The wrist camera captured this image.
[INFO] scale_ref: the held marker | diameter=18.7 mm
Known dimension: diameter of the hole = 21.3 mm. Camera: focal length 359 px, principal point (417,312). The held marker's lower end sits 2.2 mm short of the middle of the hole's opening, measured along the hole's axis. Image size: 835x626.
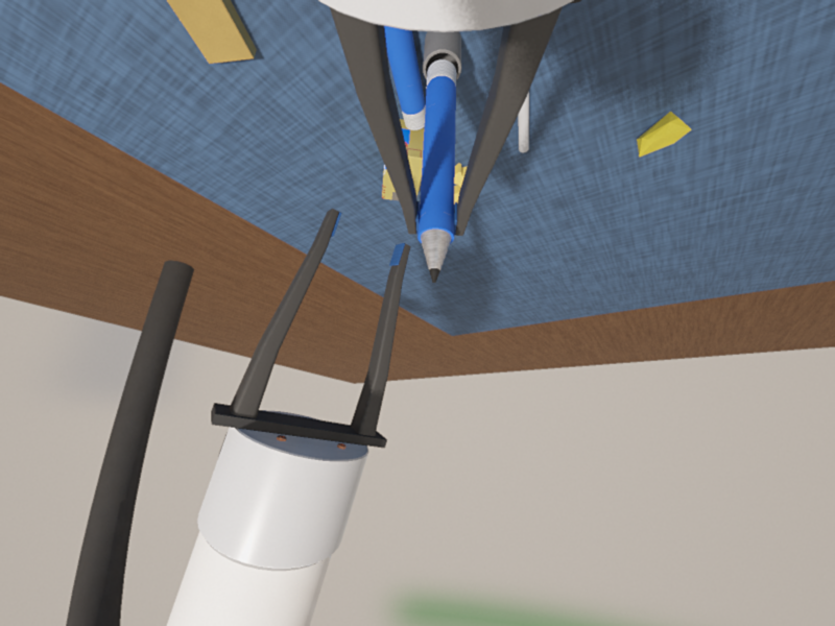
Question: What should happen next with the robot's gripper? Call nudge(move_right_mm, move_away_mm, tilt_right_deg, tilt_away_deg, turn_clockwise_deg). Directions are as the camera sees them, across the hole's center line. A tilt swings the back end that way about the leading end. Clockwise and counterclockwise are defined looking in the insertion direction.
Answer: nudge(0.0, -0.9, 0, 0, 0)

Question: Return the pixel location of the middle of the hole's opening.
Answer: (442,69)

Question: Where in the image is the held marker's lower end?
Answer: (441,73)

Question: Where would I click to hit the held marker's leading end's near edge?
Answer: (442,60)

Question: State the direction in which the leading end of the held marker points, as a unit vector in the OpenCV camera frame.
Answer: [0.05, -0.93, 0.36]

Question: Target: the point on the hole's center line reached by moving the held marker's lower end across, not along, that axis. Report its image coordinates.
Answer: (441,72)

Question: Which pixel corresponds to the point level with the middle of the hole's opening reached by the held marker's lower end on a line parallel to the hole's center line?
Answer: (441,71)
